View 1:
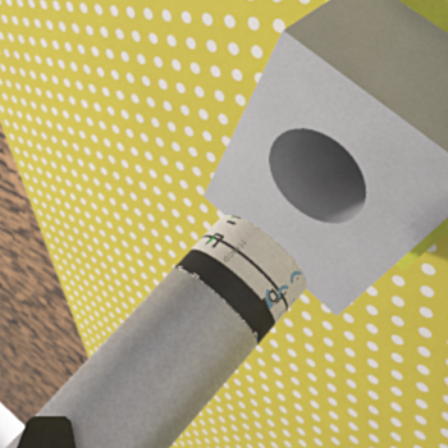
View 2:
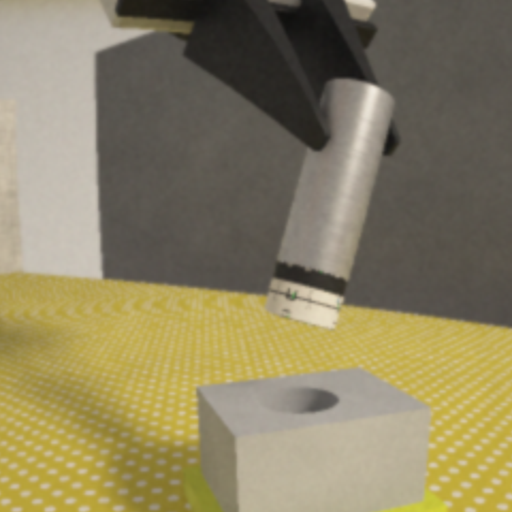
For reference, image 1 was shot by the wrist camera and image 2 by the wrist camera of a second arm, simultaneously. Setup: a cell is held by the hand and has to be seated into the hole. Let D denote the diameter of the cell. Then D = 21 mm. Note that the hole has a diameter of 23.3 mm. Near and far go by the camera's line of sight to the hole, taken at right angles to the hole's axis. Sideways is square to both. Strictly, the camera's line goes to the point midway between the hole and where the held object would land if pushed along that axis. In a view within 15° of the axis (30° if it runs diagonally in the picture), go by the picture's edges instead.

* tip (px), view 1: (262, 252)
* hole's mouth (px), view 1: (314, 177)
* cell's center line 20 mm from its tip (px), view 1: (195, 327)
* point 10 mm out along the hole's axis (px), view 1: (287, 201)
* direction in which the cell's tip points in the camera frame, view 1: [0.69, -0.69, 0.23]
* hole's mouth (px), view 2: (298, 399)
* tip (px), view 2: (299, 320)
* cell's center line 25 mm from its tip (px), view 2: (321, 236)
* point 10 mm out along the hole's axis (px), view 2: (298, 366)
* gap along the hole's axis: 22.4 mm
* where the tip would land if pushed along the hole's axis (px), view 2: (299, 394)
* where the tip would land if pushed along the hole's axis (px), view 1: (325, 193)
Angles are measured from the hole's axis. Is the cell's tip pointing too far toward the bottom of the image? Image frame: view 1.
No
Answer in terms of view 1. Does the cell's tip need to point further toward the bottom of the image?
Yes
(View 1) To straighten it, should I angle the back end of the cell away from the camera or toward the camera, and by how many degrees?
Toward the camera, 17 degrees
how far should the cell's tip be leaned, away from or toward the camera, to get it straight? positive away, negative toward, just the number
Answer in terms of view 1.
+17°
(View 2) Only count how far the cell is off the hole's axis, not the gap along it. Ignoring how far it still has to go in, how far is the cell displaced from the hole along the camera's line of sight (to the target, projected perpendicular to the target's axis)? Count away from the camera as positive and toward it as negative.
+4.2 mm
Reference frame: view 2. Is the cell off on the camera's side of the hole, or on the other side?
the other side
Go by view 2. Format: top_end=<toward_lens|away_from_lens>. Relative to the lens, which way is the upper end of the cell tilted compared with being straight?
top_end=away_from_lens
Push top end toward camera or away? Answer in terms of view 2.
toward
